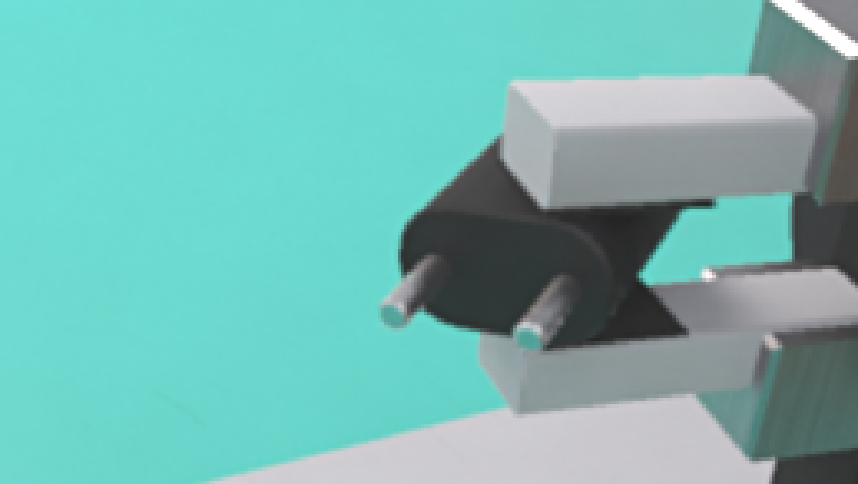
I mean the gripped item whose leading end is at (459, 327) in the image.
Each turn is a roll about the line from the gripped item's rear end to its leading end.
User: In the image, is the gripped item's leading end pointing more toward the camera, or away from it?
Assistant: toward
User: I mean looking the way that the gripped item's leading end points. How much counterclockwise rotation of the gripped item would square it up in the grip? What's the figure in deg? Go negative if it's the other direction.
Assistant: 8
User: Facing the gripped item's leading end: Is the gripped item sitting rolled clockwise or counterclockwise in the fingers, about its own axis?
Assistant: counterclockwise
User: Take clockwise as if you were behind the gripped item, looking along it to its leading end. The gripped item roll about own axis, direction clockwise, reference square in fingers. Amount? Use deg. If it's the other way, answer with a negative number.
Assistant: 8
